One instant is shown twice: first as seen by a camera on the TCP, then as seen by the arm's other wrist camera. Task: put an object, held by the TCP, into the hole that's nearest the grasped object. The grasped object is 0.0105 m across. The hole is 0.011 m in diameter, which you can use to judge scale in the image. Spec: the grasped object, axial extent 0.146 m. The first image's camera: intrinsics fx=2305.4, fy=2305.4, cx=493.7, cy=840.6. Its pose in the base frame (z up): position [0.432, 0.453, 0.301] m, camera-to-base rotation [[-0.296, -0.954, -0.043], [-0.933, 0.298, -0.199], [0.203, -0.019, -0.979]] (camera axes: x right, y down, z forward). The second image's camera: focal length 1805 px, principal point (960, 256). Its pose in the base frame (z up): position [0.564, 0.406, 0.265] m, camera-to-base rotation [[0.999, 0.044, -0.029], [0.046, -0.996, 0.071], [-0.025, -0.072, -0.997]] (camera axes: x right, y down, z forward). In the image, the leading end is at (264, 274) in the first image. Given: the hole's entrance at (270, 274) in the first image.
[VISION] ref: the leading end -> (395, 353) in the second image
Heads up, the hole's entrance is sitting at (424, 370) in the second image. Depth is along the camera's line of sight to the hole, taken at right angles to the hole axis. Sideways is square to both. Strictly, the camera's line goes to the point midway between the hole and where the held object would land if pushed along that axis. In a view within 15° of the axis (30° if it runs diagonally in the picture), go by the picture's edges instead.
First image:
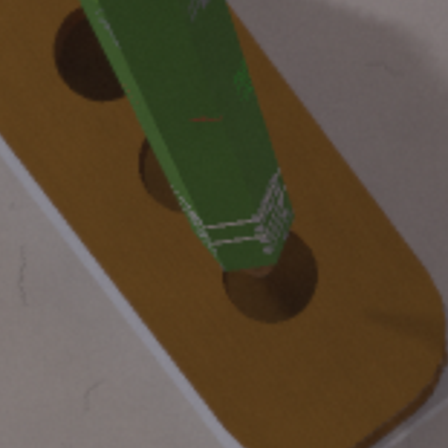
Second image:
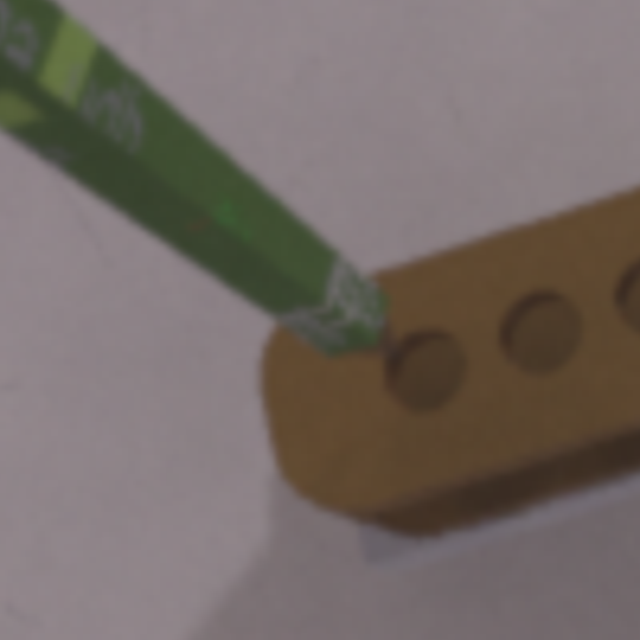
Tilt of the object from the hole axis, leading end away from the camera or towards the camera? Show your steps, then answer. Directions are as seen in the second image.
If it were straight, the object would be seen about 27° from end-on
It's seen about 20° from end-on
Its rear end leans 27 - 20 = 7° towards the camera, so its leading end points away from the camera
=> away
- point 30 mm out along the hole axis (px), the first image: (247, 239)
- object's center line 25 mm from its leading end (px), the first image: (239, 213)
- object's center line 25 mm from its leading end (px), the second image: (332, 304)
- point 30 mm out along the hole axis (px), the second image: (321, 307)
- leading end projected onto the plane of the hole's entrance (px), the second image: (418, 367)
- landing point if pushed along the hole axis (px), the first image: (269, 282)
